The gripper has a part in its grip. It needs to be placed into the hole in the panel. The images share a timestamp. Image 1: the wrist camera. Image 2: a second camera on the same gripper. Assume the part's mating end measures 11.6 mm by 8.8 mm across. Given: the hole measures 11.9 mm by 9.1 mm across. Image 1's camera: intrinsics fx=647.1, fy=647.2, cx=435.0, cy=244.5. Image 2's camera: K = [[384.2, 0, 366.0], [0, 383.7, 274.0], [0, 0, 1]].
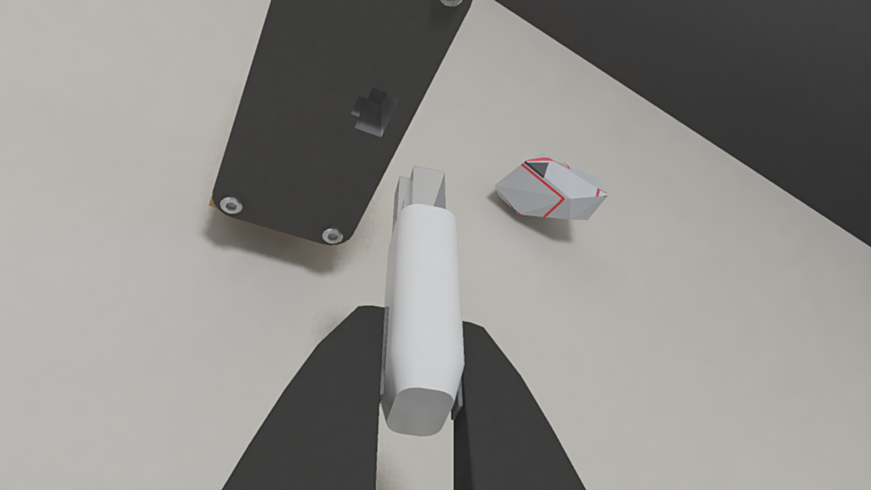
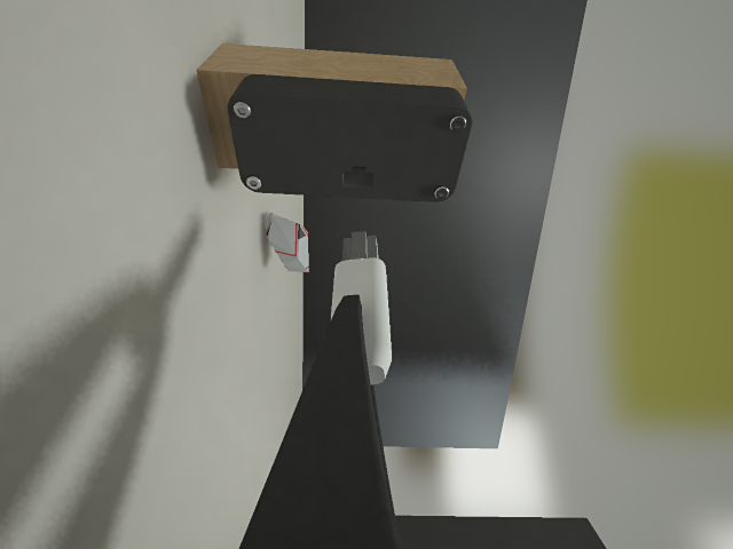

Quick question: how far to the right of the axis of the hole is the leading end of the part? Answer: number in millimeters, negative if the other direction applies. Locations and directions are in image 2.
1
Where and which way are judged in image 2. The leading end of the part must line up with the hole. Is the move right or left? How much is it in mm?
1 mm left
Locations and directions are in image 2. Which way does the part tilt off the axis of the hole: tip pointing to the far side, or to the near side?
far side
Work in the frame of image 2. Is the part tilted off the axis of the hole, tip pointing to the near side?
no
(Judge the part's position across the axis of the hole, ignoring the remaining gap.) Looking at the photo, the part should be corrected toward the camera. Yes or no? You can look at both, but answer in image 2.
Yes
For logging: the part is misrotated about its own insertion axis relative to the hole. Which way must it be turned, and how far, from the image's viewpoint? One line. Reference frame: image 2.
clockwise 11 degrees
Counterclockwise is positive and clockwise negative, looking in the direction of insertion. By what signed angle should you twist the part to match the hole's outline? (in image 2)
-11°
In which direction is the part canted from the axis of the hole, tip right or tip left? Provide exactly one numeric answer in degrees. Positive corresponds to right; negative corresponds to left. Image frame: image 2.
0
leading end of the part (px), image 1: [422, 189]
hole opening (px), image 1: [377, 113]
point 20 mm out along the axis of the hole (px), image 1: [375, 162]
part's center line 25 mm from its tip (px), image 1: [421, 272]
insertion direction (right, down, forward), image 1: [-0.05, -0.68, 0.73]
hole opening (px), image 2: [358, 179]
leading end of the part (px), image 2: [360, 243]
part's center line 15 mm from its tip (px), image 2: [360, 271]
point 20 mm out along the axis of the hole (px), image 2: [357, 209]
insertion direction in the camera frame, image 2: [0.00, -0.70, 0.71]
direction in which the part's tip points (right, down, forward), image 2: [-0.01, -0.67, 0.74]
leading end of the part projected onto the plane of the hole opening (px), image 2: [361, 202]
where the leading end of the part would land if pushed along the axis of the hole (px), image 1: [418, 122]
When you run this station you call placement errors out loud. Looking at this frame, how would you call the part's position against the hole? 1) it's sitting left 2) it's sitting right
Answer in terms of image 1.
2
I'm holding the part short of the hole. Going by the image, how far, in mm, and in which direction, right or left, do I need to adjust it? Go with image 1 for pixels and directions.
10 mm, left
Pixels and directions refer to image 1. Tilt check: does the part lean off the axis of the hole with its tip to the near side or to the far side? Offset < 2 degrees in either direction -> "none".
none
